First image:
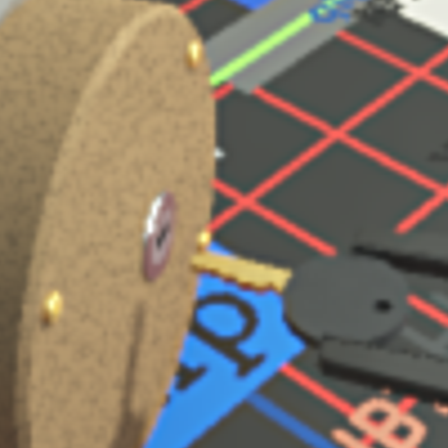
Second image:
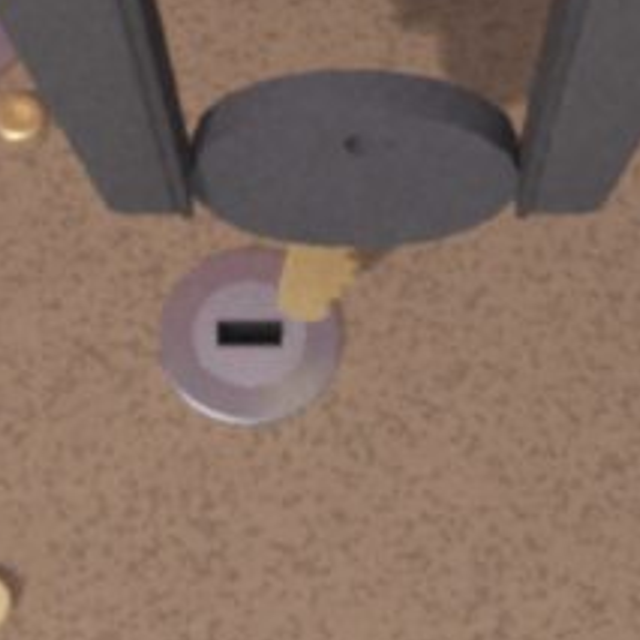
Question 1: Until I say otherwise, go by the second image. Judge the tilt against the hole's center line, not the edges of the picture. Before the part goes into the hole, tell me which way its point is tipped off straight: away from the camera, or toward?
Away
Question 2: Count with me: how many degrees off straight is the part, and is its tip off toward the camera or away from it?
2 degrees, away from the camera.
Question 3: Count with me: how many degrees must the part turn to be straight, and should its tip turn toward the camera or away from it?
2 degrees, toward the camera.
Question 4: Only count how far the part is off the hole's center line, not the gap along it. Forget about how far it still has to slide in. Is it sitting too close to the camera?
Yes
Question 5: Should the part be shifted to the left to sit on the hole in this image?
Yes
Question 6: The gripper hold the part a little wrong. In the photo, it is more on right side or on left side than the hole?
Right side
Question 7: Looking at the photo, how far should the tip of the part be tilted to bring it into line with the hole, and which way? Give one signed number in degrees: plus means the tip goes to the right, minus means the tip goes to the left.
6°
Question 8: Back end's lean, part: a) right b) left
a
